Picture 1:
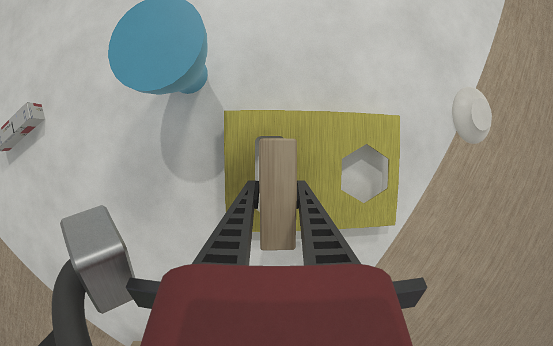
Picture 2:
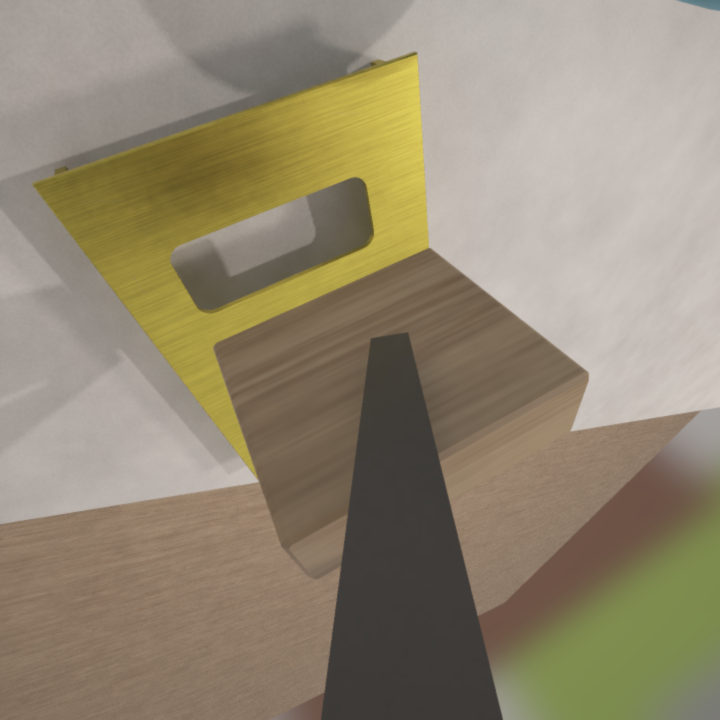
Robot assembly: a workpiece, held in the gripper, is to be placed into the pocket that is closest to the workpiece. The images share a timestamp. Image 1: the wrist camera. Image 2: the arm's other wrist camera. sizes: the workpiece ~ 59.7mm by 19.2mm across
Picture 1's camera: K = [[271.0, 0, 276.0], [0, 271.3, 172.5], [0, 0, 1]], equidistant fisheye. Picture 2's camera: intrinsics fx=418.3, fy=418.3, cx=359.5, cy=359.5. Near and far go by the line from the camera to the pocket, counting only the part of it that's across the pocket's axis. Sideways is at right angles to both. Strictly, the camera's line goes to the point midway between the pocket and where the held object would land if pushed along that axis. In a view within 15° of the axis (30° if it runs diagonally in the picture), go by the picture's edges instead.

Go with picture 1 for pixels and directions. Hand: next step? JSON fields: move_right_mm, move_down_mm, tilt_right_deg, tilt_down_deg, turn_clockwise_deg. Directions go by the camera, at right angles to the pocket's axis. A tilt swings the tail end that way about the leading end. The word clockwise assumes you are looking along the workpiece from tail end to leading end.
{"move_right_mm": 0.0, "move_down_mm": -0.2, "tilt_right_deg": 0, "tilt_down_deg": 0, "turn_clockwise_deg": 0}
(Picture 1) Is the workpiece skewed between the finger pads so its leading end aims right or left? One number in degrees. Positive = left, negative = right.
3.7
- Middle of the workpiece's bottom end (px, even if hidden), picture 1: (272, 182)
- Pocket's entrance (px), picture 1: (270, 174)
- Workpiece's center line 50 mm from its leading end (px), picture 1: (277, 196)
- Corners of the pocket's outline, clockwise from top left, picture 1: (255, 136), (285, 136), (285, 212), (255, 212)
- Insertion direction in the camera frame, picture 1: [-0.06, -0.11, 0.99]
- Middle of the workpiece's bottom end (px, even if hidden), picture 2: (334, 320)
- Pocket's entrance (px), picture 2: (282, 247)
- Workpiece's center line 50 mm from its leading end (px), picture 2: (444, 471)
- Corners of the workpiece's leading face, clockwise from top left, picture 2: (215, 344), (428, 248), (431, 300), (243, 390)
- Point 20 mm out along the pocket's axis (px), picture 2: (303, 275)
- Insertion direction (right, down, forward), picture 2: [-0.44, -0.61, 0.66]
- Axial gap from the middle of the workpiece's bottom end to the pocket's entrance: 44.0 mm
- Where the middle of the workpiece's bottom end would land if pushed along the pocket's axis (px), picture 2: (281, 247)
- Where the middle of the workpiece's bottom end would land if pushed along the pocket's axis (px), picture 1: (270, 175)
